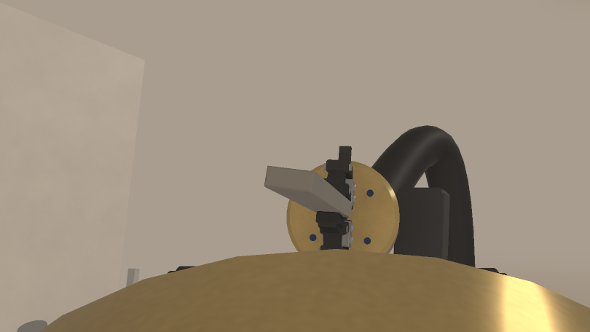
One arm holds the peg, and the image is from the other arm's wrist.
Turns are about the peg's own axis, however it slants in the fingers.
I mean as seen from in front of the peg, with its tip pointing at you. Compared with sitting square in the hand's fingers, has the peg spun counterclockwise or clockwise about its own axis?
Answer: clockwise
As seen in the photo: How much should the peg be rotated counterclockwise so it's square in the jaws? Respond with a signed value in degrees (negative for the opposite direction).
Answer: 5
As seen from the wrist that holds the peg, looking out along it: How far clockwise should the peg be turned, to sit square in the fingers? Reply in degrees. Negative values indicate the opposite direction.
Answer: 5
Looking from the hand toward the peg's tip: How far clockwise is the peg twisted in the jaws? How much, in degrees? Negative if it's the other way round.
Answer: -5
